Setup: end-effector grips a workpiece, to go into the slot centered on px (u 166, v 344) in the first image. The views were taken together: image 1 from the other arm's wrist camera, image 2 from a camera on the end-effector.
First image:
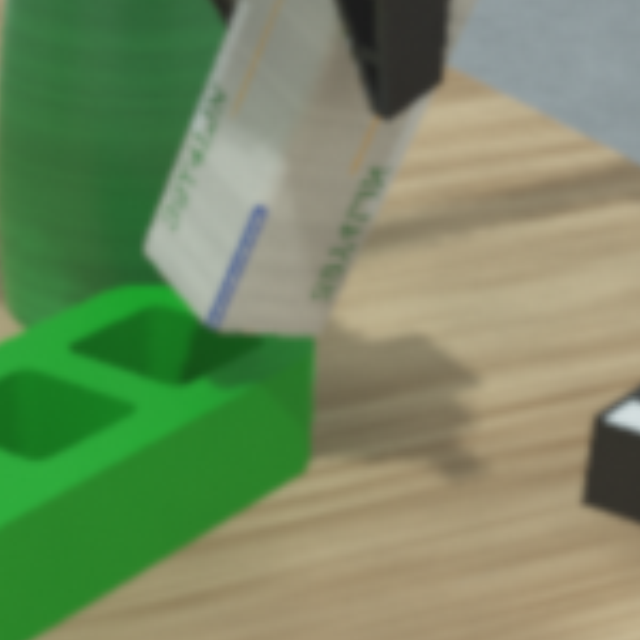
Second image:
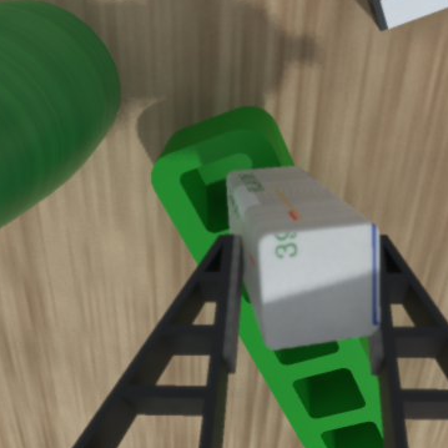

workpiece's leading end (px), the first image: (232, 292)
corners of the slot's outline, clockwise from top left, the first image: (59, 348), (154, 302), (272, 339), (179, 389)
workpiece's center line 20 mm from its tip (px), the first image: (284, 171)
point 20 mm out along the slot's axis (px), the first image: (167, 219)
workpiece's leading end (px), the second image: (266, 205)
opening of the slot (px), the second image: (226, 194)
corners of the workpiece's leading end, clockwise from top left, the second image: (225, 171), (302, 164), (304, 237), (230, 245)
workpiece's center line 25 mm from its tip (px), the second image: (283, 231)
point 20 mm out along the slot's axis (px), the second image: (217, 229)
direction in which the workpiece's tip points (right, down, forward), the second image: [-0.21, -0.19, 0.96]
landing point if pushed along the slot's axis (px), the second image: (268, 185)
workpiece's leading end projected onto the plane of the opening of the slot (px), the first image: (230, 370)

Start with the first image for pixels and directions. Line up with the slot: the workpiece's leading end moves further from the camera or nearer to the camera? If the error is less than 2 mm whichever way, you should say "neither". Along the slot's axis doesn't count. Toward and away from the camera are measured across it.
further

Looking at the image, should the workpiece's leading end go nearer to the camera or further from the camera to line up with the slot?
further

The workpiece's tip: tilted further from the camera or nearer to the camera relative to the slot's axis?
further

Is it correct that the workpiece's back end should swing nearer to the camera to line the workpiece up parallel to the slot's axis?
no

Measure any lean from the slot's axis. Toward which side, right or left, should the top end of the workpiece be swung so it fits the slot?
left

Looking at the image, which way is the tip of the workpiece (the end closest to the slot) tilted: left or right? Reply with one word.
left

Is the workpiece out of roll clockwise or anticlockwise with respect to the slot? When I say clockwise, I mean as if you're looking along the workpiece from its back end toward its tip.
clockwise

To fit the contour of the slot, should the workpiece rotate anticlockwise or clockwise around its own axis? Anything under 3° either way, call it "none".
anticlockwise

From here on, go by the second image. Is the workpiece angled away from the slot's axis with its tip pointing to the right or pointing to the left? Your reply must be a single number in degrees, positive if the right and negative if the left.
-10

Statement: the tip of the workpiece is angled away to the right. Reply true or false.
false

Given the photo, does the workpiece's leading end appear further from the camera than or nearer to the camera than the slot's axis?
nearer

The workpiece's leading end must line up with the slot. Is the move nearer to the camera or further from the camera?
further
